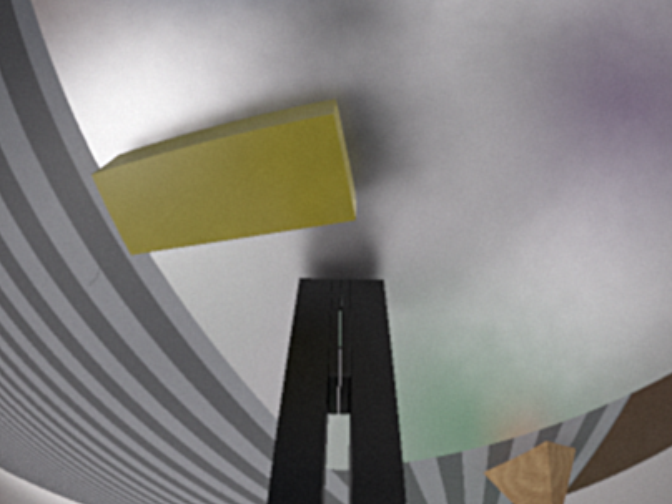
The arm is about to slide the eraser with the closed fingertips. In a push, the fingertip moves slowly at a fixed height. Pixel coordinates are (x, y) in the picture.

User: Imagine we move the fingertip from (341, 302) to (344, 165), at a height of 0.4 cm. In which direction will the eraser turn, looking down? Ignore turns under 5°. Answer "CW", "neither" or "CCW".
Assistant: CCW
